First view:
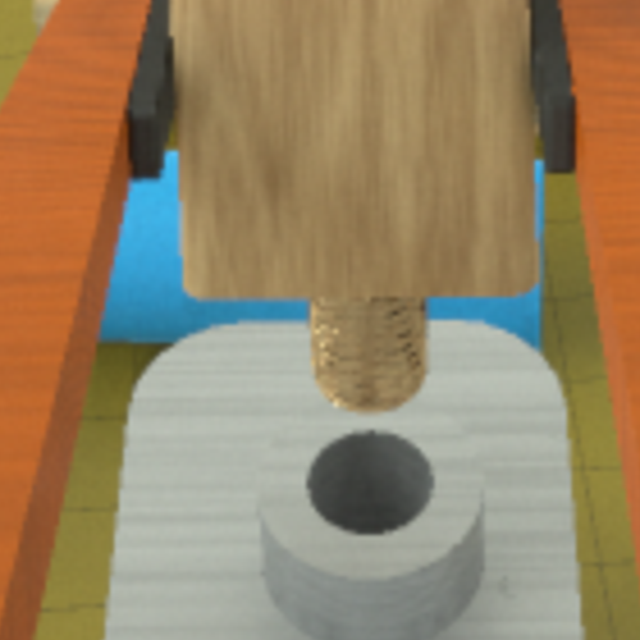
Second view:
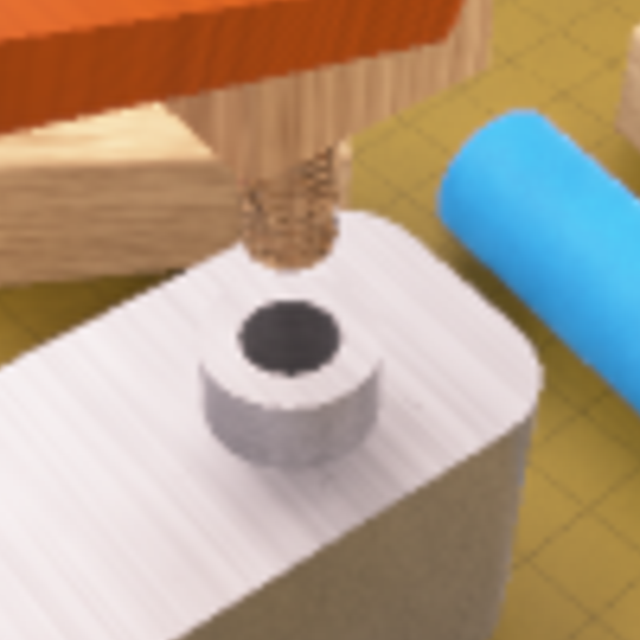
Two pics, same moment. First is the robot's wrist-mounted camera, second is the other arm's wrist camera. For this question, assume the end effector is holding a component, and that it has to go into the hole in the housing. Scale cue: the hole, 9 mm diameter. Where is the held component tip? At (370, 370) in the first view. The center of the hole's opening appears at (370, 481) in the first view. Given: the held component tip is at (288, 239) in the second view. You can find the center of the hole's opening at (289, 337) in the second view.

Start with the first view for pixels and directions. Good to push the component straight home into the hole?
Yes. It's lined up and straight, so guide it straight in.
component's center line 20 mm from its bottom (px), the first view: (361, 158)
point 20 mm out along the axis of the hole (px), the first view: (362, 286)
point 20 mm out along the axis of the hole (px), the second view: (286, 158)
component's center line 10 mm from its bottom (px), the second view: (287, 142)
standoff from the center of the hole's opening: 12 mm
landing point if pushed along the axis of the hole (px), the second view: (290, 340)
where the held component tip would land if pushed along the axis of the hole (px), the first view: (374, 483)
